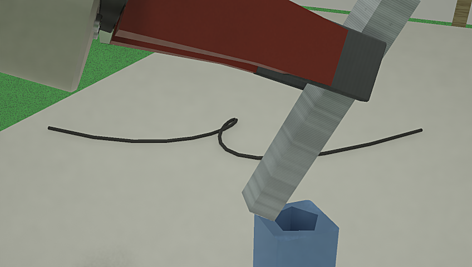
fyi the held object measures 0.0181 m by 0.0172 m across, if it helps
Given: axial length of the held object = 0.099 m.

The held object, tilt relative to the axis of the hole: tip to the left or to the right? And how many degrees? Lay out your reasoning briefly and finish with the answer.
Tip at [260, 206]
50 mm back along its center line: [322, 108]
If it were straight, that would be at [263, 89]
The difference has a component of 59.7 px to the right
At about 2.71 px/mm, that's 59.7 / 2.71 = 22.0 mm
Its tail end leans asin(22.0 / 50) = 26° that way, so its tip points to the left
Answer: Left, 26 deg

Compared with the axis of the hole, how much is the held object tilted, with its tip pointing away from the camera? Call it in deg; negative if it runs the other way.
5

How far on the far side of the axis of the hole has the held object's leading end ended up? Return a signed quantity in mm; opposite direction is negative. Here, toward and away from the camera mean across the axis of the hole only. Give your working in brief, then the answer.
Tip at [260, 206], hole at [295, 219]
Gap along the axis ≈ 10.2 mm
Pushed straight in, it lands at [259, 227]
Its miss has a component of 10.5 px nearer to the camera
Scale that way ≈ 1.25 px/mm
Offset = 10.5 / 1.25 = 8.4 mm
Answer: -8.4

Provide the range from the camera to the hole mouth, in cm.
21.6 cm
